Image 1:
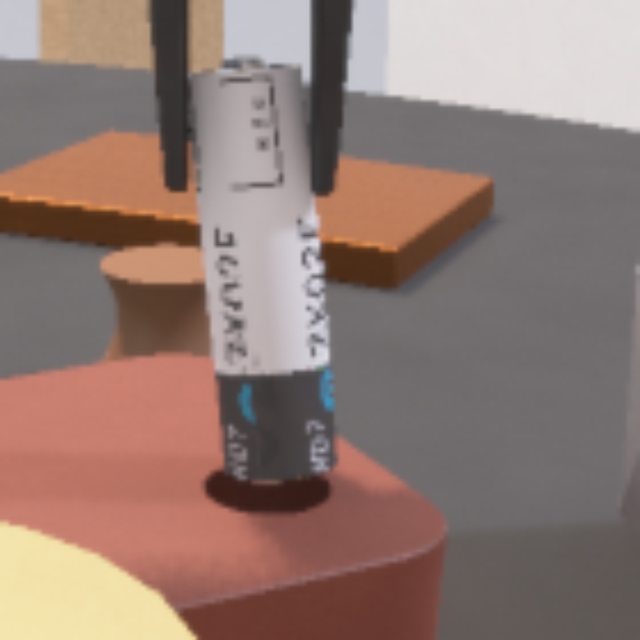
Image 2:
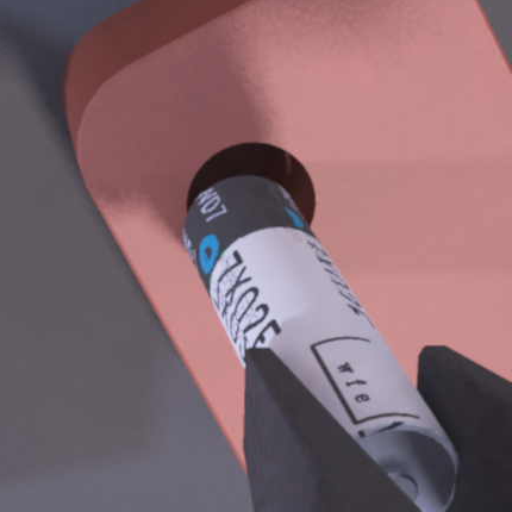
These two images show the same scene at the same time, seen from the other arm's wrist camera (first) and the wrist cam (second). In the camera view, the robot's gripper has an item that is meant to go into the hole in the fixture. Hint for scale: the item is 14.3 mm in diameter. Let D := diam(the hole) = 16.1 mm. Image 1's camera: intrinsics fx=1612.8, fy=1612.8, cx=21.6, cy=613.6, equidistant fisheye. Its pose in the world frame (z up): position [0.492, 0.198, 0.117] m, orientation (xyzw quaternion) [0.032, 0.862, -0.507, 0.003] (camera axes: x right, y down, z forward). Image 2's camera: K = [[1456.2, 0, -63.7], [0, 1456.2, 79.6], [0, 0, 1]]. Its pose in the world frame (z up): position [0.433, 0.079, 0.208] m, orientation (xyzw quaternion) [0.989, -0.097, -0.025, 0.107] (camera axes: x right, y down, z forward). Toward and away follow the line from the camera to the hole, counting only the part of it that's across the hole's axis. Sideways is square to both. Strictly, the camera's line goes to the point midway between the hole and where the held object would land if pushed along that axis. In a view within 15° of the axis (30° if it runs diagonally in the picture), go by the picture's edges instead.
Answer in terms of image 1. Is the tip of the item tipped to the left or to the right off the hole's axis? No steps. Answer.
right
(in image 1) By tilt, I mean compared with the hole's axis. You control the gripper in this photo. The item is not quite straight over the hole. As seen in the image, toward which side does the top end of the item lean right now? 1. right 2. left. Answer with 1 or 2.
2
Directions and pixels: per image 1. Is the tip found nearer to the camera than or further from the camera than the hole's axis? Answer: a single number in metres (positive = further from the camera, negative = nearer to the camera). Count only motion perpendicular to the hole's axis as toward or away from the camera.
0.002
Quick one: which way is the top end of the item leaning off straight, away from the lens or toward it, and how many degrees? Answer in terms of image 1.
Away from the lens, 10.9°
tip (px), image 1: (281,469)
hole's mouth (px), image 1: (267,487)
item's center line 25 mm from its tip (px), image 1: (263,271)
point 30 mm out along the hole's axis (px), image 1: (273,256)
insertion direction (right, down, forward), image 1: [0.04, 0.87, 0.49]
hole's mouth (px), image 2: (251,204)
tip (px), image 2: (239,225)
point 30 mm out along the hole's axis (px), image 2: (303,290)
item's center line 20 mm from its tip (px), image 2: (288,312)
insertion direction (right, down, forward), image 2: [0.03, -0.22, 0.98]
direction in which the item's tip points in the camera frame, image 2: [-0.09, -0.40, 0.91]
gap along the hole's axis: 0.002 m
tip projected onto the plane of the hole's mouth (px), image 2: (236,221)
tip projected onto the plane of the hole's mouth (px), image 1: (280,480)
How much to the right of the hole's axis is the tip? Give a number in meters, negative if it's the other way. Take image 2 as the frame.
-0.003
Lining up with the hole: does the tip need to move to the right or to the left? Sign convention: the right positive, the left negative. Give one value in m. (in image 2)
0.003
